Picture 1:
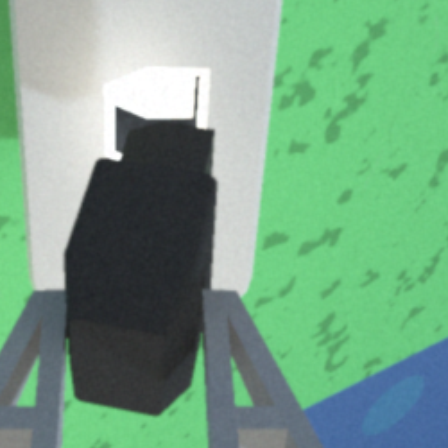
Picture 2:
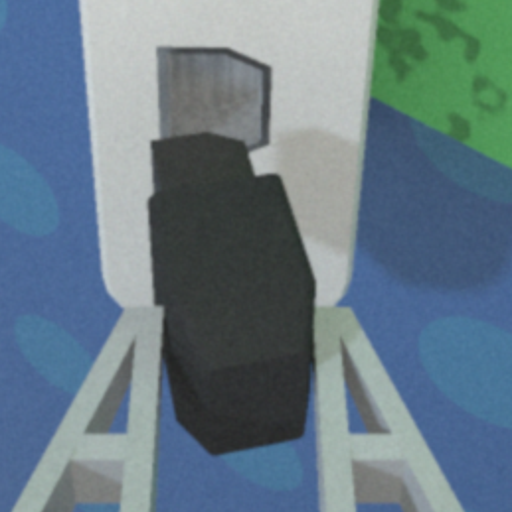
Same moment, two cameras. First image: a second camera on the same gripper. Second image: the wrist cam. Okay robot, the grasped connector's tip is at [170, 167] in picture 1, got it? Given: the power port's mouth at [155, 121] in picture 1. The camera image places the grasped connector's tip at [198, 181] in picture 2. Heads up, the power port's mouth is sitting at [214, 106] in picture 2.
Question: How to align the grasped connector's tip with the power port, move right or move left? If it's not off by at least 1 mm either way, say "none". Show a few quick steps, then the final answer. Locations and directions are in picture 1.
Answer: Tip at [170, 167], power port at [155, 121]
Gap along the axis ≈ 10.4 mm
Pushed straight in, it lands at [168, 110]
Its miss has a component of 13.1 px right
Scale that way ≈ 7.49 px/mm
Offset = 13.1 / 7.49 = 1.7 mm
Answer: Left
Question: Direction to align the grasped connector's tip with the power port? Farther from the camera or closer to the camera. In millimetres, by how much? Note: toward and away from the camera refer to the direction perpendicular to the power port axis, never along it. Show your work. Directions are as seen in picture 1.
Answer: Picture 1: tip at [170, 167], power port at [155, 121]
Picture 2: tip at [198, 181], power port at [214, 106]
Let g be the gap along the axis, d the offset away from picture 1's camera, and s the offset to the right in picture 1
s ≈ 1.8 mm
In picture 1 it looks 5.8 mm out along the axis: 0.69 g + 0.72 d - 0.01 s = 5.8
In picture 2 it looks 8.6 mm out along the axis: 0.69 g - 0.73 d + 0.05 s = 8.6
Solving: g = 10.4 mm, d = -1.9 mm
Answer: Farther, 1.9 mm
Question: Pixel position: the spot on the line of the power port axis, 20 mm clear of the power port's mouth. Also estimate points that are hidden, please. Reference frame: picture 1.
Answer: [158, 238]
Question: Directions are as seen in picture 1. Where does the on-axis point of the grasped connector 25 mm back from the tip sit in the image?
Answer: [126, 333]
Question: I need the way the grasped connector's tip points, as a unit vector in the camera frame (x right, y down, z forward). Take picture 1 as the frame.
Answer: [0.21, -0.56, 0.80]
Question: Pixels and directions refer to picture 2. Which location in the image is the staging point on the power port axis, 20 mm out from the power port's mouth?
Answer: [211, 234]
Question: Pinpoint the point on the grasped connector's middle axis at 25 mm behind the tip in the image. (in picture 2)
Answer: [246, 365]
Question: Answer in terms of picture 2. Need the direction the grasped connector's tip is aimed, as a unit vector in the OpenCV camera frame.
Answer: [-0.21, -0.58, 0.79]
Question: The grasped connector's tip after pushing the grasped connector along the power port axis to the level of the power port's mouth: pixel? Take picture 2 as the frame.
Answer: [200, 117]
